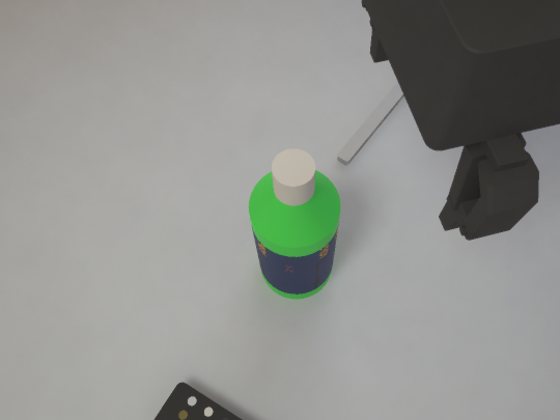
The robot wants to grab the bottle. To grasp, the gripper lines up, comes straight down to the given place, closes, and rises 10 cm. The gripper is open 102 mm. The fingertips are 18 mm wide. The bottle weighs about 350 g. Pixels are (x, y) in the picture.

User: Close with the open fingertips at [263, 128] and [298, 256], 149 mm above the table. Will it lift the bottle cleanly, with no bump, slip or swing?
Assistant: Yes
